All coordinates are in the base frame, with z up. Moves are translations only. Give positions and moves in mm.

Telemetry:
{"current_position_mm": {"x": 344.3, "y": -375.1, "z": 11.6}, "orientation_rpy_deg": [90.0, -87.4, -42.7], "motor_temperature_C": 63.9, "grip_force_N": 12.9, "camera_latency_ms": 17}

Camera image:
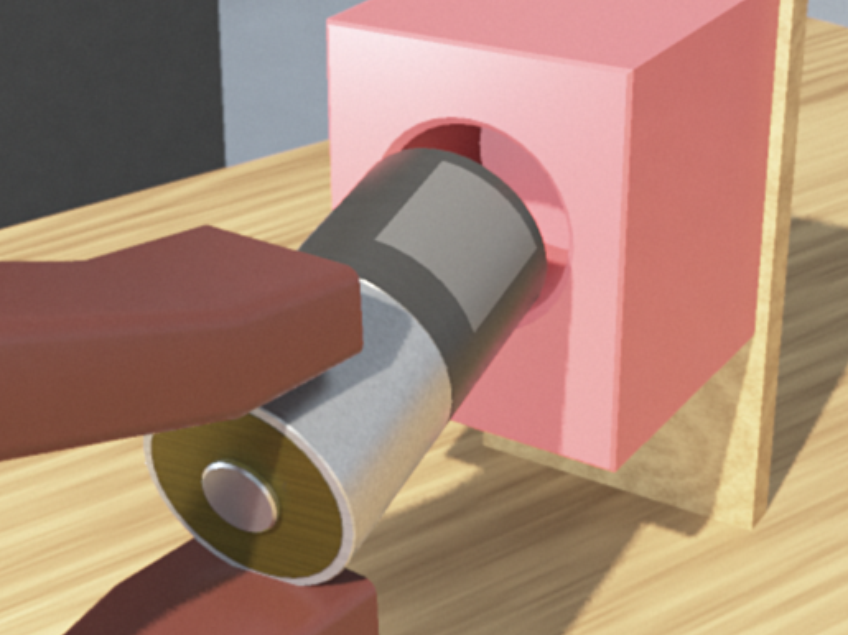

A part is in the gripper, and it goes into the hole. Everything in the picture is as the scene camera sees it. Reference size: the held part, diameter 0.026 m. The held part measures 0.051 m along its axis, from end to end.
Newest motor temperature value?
63.9 C
